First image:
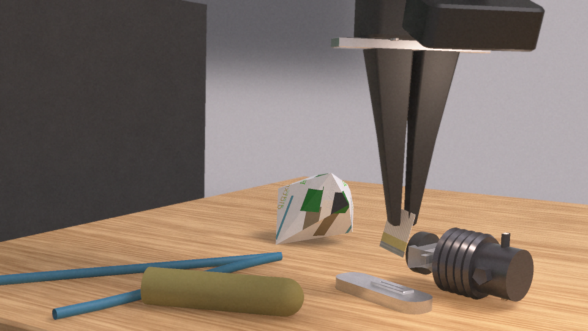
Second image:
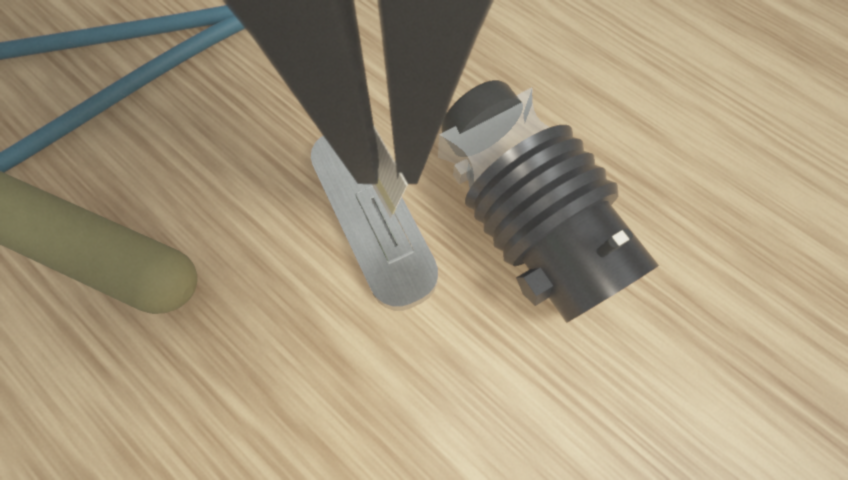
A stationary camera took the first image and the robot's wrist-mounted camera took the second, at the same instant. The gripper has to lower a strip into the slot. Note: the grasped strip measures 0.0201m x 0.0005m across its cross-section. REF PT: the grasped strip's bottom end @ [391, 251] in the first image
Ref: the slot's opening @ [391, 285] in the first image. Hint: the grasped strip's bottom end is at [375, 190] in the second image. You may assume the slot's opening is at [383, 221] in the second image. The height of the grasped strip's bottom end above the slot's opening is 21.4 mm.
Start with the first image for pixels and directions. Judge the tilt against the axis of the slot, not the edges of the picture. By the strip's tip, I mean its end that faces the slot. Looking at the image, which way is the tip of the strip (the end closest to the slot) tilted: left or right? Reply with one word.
left

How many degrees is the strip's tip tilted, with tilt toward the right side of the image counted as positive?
-13.0°

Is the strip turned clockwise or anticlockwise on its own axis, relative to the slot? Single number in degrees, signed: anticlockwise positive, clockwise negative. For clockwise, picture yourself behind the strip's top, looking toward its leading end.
4.0

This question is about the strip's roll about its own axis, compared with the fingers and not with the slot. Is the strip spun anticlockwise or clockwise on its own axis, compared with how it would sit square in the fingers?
Anticlockwise
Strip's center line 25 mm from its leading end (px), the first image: [401, 214]
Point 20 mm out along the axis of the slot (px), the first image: [393, 254]
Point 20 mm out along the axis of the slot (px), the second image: [378, 197]
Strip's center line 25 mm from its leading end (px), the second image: [386, 157]
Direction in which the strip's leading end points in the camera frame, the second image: [-0.21, 0.24, 0.95]
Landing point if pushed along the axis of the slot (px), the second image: [381, 216]
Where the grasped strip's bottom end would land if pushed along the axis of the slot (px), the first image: [389, 284]
